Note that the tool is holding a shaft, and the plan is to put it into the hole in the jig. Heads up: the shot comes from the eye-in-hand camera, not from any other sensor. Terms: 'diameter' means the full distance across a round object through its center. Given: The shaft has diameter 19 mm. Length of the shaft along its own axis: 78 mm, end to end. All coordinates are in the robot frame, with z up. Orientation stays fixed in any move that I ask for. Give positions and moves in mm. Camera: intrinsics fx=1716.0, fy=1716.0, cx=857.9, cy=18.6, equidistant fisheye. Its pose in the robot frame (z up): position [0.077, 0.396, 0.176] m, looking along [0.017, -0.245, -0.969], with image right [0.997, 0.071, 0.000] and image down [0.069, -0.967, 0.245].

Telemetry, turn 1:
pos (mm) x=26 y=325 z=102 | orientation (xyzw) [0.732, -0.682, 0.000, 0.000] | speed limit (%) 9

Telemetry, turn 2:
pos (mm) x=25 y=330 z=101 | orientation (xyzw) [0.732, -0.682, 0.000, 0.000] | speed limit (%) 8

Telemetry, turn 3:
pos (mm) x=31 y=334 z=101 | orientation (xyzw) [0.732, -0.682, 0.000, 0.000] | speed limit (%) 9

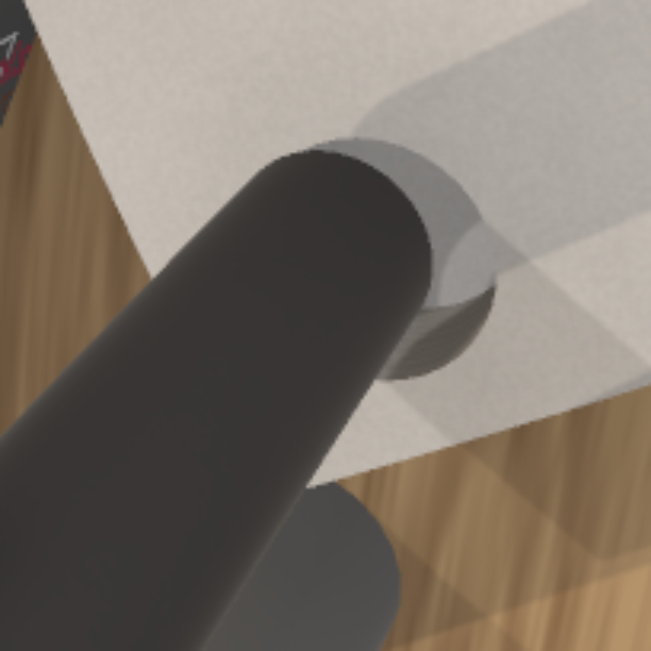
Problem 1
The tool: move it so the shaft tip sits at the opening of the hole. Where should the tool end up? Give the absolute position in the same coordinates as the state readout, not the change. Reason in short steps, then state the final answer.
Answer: Now at x=31 y=334 z=101
Move by x=2 y=-3 z=-5
x: 31 + 2 = 33
y: 334 - 3 = 331
z: 101 - 5 = 96
So: x=33 y=331 z=96

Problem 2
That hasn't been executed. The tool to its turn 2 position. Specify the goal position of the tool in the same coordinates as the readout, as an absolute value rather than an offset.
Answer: x=25 y=330 z=101
